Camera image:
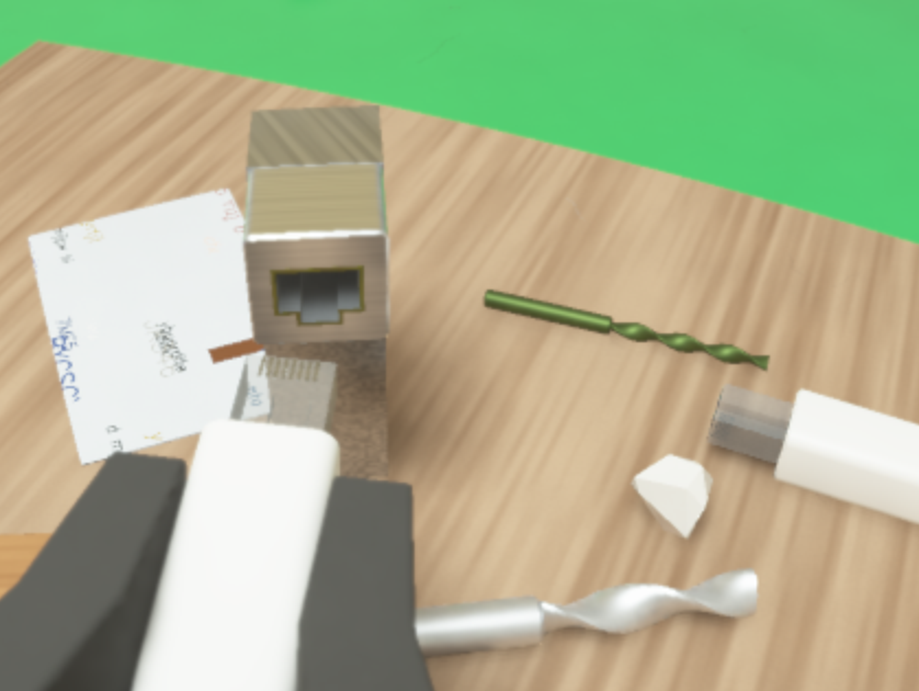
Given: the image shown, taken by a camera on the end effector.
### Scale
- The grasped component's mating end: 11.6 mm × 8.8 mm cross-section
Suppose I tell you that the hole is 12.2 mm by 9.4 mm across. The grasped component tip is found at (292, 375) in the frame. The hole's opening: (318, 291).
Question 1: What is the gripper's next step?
Tilt the grasped component's tail end 9 deg right and 2 deg closer to the camera, pivoting on its tip. Turn it 3 deg counterclockwise, as seen from its tail end. Move the grasped component 0.004 m right and 0.005 m farther from the camera. Then push it straight in.
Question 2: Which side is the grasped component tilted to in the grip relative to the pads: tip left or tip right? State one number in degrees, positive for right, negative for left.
0
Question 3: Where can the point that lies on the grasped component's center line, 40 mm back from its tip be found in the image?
(234, 636)
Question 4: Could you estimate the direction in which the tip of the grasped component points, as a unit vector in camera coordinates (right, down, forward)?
[0.05, -0.73, 0.68]
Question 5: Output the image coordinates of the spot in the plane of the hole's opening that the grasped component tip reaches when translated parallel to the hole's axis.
(293, 266)
